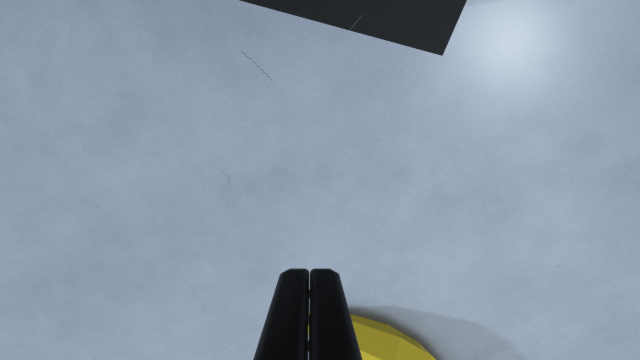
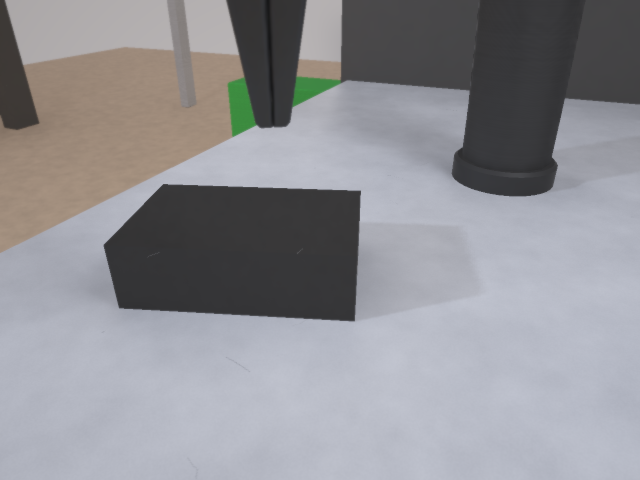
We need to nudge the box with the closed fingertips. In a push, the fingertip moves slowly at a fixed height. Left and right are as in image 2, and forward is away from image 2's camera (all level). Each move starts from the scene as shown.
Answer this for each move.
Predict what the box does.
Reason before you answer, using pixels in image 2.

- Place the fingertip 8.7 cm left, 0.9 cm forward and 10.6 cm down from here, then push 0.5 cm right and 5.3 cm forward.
Center of mass: [248, 245]
Path: [112, 328] to [152, 272]
Looking along the push, its line passes 5.5 cm left of the center of mass.
Pushing on the left turns it clockwise.
Answer: It slides, and turns clockwise by about 15° (seen from above).

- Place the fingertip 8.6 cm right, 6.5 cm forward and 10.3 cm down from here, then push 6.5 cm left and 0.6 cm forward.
Center of mass: [248, 245]
Path: [433, 264] to [325, 259]
Looking along the push, its line passes 0.1 cm left of the center of mass.
That leaves almost no lever to turn it.
Answer: It slides along with almost no turn.

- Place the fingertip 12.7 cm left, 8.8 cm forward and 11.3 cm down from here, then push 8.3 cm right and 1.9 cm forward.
Center of mass: [248, 245]
Path: [98, 259] to [230, 245]
Looking along the push, its line passes 3.3 cm left of the center of mass.
Pushing on the left turns it clockwise.
Answer: It slides, and turns clockwise by about 25° (seen from above).
